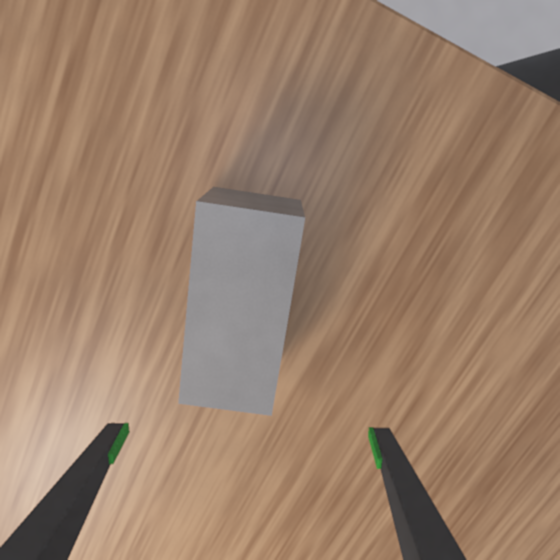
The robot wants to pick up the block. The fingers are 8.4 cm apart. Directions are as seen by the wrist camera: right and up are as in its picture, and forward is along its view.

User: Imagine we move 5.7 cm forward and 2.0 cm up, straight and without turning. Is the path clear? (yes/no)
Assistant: yes

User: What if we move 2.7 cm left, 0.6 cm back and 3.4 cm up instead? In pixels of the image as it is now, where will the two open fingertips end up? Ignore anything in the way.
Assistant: (43, 331) and (291, 336)

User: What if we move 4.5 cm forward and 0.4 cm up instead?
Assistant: (163, 385) and (348, 389)
